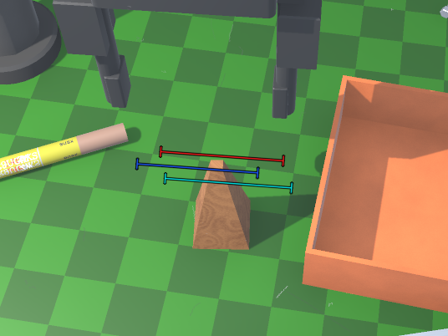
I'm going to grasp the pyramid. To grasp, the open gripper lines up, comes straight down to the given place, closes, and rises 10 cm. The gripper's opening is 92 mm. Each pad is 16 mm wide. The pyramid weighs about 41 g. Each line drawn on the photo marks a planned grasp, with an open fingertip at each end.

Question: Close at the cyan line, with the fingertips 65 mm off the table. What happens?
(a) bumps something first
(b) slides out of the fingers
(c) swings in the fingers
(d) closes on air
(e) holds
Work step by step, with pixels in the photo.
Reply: Open fingertips: (165, 178) and (291, 187)
Way in: clear.
The fingers overlap it by 21 mm from their tips.
Width at the pads: 18 mm
Once gripped, the pads press on it about 10° from head-on.
Weight: about 41 g
Center of mass: (220, 207), 1 mm horizontally from the middle of where it's gripped
The pads can hold that.
Answer: e
